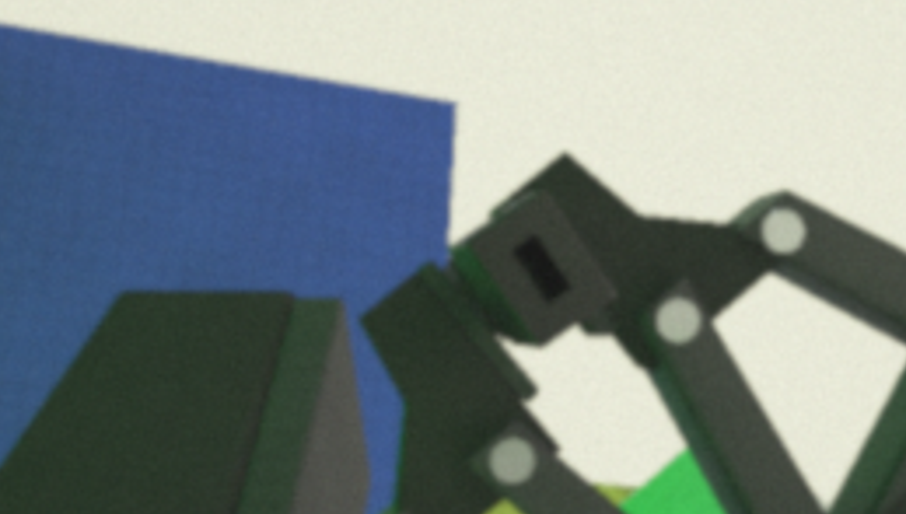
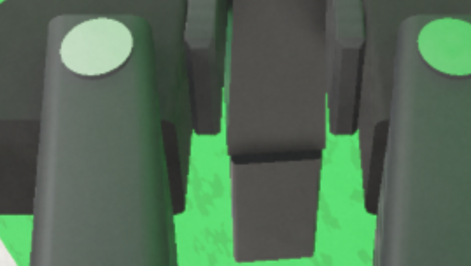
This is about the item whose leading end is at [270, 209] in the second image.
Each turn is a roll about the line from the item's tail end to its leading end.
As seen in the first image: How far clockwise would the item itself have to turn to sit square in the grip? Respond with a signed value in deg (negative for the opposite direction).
-5
